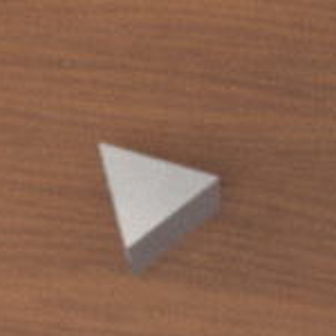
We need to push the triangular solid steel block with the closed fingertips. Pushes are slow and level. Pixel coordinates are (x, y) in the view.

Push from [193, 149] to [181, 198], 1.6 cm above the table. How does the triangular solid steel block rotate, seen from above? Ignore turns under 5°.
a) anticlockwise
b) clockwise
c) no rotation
b
